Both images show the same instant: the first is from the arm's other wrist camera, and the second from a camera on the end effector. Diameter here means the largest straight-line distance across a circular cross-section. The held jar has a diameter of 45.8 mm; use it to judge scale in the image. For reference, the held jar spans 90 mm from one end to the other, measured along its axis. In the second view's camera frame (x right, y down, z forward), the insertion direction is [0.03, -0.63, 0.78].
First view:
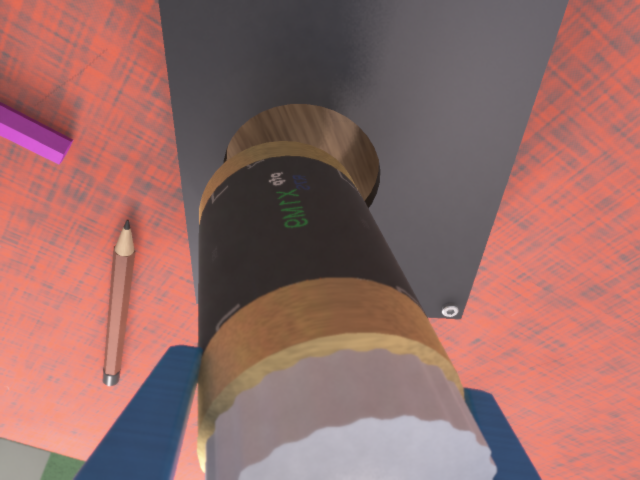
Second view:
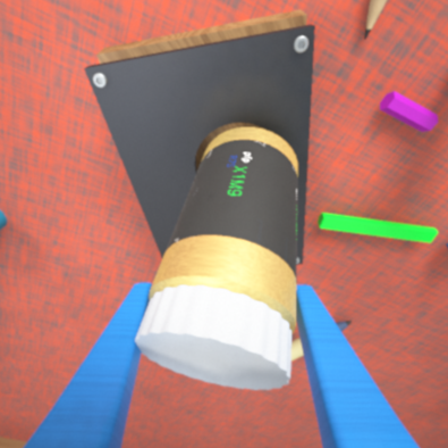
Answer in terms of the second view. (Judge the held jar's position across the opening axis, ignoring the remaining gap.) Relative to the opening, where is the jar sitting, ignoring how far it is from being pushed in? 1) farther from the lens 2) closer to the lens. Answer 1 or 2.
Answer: 2

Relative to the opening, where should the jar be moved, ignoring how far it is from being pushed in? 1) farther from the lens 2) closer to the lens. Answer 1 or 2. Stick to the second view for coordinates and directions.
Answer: 1

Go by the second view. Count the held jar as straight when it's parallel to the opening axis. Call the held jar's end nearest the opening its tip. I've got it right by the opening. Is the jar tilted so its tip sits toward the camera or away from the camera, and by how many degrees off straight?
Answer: Tip toward the camera, 7°

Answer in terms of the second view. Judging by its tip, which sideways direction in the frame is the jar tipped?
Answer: Right

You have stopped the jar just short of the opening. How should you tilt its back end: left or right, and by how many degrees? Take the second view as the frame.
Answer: Right, 12°
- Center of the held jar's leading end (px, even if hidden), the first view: (279, 212)
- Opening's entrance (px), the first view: (301, 177)
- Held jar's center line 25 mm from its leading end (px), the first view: (292, 262)
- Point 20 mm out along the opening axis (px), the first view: (298, 217)
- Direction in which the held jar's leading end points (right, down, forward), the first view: [-0.18, -0.53, 0.83]
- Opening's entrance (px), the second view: (238, 165)
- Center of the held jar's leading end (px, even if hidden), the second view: (249, 167)
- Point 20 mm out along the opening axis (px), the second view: (240, 186)
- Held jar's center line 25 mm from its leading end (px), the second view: (242, 202)
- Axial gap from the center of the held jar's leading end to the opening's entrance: 11.8 mm
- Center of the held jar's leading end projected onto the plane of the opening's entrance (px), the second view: (247, 156)
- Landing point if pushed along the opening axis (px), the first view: (283, 190)

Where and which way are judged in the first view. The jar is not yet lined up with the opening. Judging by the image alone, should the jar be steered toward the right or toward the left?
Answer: Toward the right

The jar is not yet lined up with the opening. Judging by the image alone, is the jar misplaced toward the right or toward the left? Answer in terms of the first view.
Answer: Toward the left

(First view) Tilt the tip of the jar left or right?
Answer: Right

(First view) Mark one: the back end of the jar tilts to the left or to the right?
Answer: right
